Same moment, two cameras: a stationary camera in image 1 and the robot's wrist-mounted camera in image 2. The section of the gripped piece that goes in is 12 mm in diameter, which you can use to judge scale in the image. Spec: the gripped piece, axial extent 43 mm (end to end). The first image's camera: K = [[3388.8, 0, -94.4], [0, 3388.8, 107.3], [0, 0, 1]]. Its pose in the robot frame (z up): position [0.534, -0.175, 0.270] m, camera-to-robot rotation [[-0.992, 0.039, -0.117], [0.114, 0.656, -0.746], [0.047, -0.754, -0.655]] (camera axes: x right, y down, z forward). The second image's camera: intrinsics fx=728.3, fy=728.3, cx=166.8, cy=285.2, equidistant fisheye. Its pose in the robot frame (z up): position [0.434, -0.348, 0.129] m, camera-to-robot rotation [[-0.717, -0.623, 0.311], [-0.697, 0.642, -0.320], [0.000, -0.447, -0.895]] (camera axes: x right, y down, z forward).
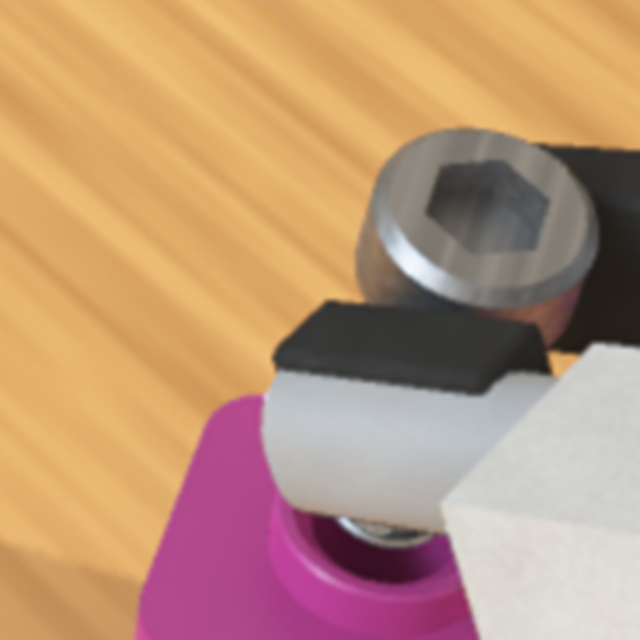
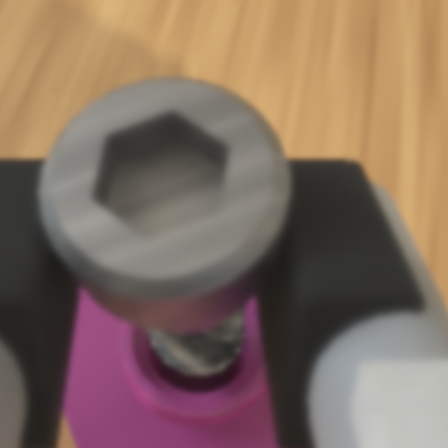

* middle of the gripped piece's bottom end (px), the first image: (387, 495)
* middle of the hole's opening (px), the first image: (387, 512)
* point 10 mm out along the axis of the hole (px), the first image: (403, 437)
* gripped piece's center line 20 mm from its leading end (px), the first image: (431, 369)
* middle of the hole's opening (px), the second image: (199, 339)
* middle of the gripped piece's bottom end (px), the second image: (199, 330)
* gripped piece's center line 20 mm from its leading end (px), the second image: (186, 278)
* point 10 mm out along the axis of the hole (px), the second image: (202, 306)
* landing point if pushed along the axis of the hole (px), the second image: (198, 337)
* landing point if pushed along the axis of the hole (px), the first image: (384, 512)

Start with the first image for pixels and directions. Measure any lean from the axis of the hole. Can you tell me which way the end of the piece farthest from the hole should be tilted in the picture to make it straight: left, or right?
Left

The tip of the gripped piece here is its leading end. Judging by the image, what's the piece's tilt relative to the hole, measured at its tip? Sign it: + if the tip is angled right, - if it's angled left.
-4°

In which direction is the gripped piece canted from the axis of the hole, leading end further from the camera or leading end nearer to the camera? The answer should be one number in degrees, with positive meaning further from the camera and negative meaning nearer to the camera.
9

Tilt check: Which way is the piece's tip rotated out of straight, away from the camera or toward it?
The tip is rotated 9° away from the camera.
